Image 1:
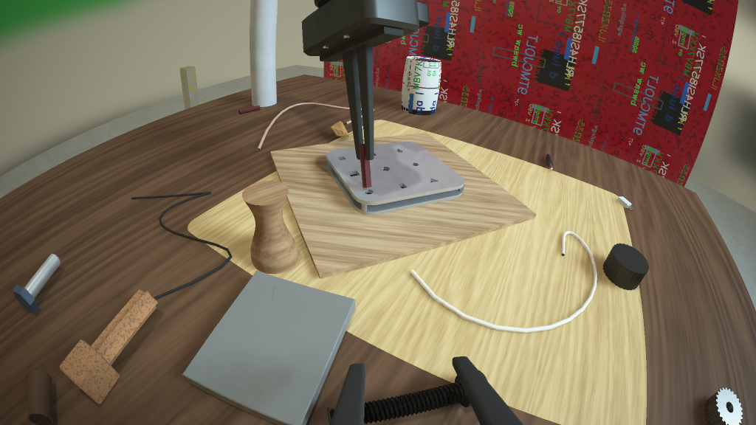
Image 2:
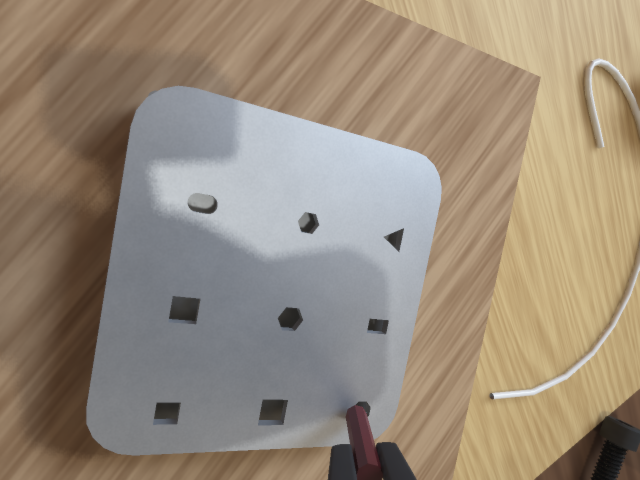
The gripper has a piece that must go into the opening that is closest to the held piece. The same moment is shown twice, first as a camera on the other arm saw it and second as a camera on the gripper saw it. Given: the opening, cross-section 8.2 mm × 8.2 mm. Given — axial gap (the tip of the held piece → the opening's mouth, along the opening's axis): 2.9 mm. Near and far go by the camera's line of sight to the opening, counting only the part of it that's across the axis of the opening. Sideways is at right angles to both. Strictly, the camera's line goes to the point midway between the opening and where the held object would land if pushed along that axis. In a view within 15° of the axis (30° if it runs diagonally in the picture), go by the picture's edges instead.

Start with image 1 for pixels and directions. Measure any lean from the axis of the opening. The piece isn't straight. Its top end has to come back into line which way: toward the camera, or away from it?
toward
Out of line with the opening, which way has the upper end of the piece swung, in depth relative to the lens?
Away from the lens
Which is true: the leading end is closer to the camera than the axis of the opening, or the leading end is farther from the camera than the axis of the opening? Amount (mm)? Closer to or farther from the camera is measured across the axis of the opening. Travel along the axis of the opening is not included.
3 mm farther
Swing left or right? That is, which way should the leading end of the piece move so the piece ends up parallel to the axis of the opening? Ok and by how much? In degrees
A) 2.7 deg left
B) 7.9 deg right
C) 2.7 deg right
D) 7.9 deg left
D
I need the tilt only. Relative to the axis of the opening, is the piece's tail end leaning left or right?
Left
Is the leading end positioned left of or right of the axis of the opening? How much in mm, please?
1 mm left
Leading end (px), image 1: [367, 186]
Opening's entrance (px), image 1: [368, 191]
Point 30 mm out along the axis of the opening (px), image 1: [370, 160]
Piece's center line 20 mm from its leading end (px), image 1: [365, 164]
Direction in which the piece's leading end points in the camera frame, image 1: [0.07, 0.96, 0.26]
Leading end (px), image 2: [356, 415]
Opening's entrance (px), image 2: [360, 411]
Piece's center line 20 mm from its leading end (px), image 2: [362, 443]
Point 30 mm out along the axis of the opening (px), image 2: [403, 458]
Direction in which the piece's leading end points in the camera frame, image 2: [-0.02, -0.05, 1.00]
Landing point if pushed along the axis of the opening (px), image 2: [352, 411]
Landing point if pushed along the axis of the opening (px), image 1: [366, 189]
